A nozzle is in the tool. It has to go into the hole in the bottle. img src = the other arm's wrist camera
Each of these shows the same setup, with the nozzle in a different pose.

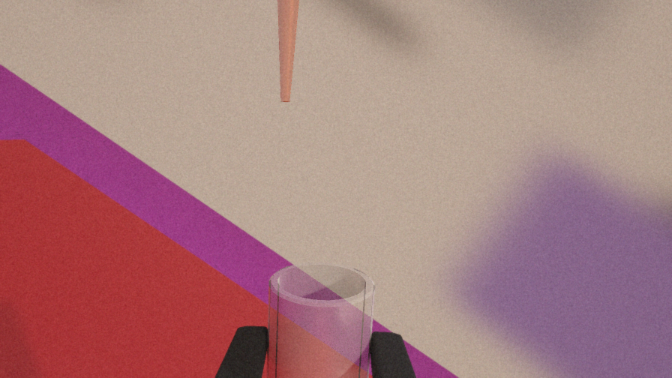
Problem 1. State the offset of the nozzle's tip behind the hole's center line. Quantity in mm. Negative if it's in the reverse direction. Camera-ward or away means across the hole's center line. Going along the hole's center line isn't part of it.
13
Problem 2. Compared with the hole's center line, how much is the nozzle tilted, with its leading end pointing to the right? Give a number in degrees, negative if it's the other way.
0
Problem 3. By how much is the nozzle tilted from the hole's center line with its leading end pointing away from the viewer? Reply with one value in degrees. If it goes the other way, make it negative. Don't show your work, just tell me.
0
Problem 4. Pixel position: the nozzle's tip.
(285, 101)
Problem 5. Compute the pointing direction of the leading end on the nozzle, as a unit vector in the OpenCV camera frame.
[-0.05, 0.97, 0.22]

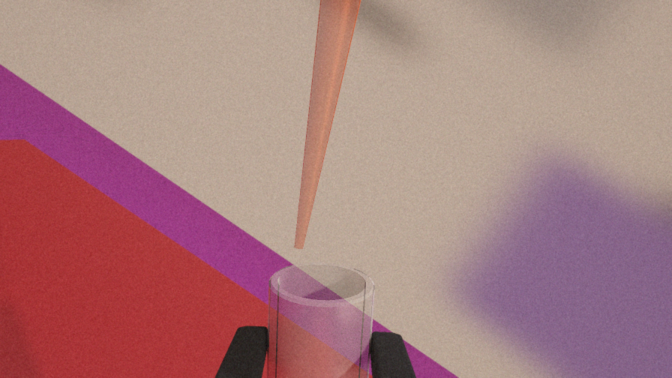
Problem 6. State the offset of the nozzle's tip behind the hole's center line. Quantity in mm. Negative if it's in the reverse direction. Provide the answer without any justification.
10
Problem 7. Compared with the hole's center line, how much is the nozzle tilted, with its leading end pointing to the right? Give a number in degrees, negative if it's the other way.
-7
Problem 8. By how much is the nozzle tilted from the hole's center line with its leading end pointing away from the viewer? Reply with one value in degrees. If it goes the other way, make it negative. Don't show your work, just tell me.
-4
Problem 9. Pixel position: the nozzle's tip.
(298, 247)
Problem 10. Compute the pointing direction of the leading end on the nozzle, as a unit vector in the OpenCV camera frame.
[-0.17, 0.97, 0.15]

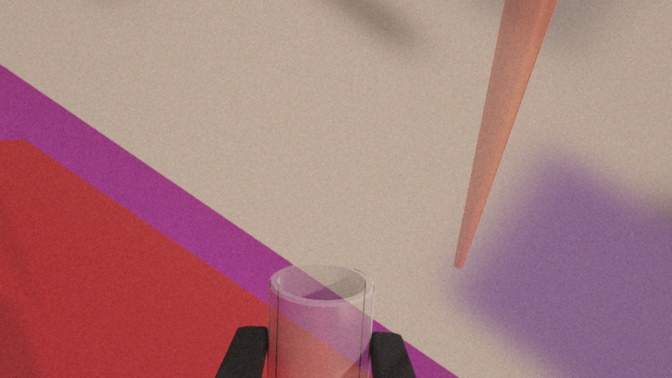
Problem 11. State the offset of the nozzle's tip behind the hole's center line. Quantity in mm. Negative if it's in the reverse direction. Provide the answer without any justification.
7
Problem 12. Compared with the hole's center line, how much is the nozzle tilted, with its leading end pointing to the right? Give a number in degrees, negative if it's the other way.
-7
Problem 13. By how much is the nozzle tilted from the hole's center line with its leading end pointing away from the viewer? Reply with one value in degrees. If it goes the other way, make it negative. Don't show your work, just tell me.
10
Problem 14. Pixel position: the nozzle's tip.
(458, 266)
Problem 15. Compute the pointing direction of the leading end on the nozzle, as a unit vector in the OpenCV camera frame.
[-0.14, 0.91, 0.39]

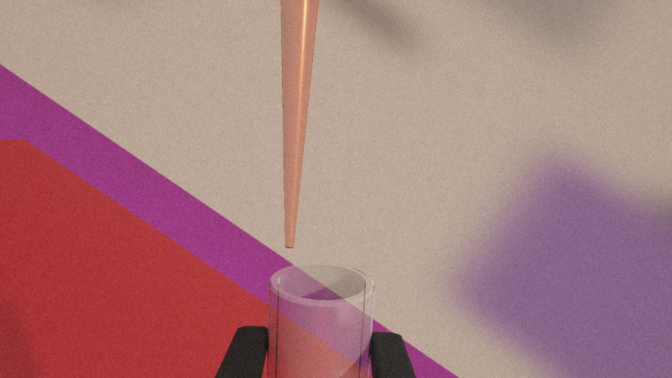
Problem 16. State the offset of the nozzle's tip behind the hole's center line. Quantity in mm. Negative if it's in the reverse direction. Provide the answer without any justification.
11
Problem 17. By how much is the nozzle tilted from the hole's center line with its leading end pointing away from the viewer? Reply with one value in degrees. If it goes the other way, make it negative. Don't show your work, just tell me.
-12
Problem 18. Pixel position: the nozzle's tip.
(289, 247)
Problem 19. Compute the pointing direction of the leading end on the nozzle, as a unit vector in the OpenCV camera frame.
[-0.04, 1.00, 0.02]

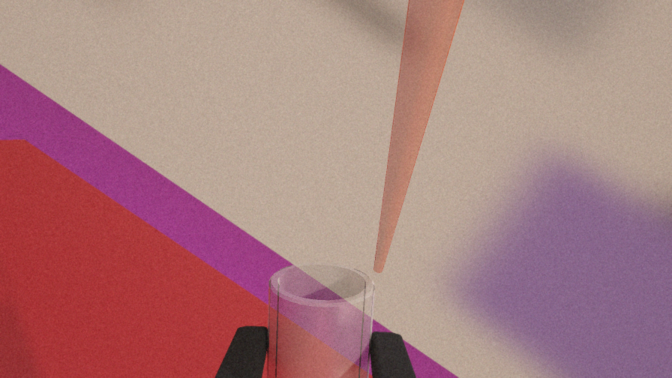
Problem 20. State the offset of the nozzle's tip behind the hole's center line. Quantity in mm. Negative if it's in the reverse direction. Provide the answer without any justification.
5
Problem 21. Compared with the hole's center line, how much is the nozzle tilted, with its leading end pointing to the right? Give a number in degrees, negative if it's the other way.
-5
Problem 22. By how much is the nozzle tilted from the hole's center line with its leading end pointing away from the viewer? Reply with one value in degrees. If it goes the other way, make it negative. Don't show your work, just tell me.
18
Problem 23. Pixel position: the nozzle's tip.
(378, 269)
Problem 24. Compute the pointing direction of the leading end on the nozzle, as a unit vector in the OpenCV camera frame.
[-0.12, 0.85, 0.52]

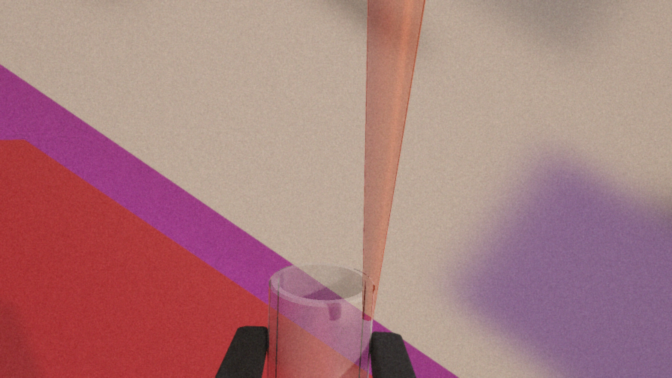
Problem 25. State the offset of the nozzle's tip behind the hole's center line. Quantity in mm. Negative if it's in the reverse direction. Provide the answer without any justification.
-13
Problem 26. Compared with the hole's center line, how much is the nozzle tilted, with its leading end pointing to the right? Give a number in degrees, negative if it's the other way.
-1
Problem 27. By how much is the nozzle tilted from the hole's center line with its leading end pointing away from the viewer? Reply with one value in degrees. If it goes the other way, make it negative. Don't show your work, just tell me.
6
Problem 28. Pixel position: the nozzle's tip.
(367, 317)
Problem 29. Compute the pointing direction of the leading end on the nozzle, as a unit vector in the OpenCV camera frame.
[-0.06, 0.94, 0.33]

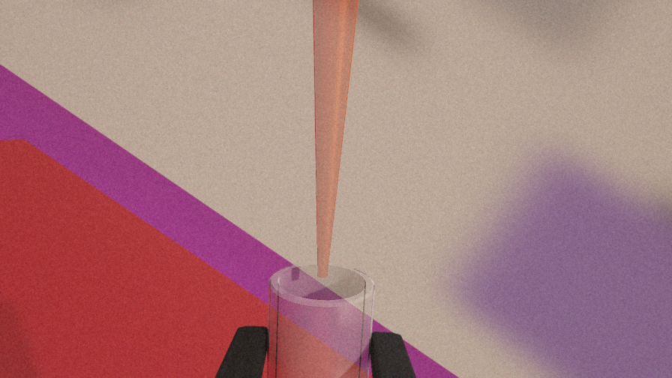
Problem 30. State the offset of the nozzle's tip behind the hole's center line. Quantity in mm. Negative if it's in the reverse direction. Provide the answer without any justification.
0
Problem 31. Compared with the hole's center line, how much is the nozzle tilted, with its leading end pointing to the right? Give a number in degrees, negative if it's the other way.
0
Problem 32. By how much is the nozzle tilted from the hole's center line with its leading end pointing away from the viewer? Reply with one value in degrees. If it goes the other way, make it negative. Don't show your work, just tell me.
0
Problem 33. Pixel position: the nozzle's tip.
(322, 276)
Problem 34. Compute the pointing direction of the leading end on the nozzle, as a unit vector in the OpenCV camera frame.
[-0.05, 0.97, 0.22]

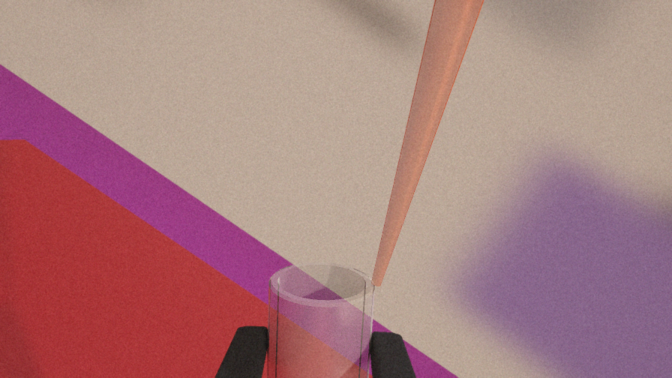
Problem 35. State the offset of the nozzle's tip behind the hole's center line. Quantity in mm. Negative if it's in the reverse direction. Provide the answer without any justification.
-1
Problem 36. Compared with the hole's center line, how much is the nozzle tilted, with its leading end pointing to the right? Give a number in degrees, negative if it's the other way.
-12
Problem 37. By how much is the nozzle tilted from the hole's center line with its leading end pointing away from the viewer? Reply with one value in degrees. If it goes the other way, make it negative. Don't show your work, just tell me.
-5
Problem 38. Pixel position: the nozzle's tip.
(375, 284)
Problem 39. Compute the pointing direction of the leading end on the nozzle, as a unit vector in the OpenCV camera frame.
[-0.26, 0.95, 0.15]
